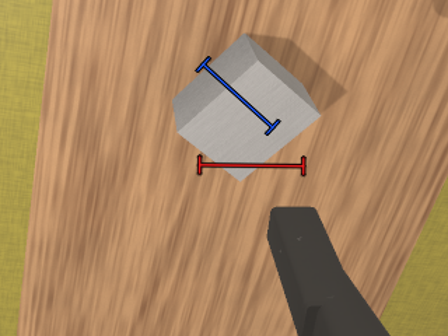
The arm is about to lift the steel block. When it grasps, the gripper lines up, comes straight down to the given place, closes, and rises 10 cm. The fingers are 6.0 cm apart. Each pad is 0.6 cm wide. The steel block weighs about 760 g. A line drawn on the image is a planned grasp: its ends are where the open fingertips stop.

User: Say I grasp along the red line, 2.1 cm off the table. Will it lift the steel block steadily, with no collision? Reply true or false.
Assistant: false
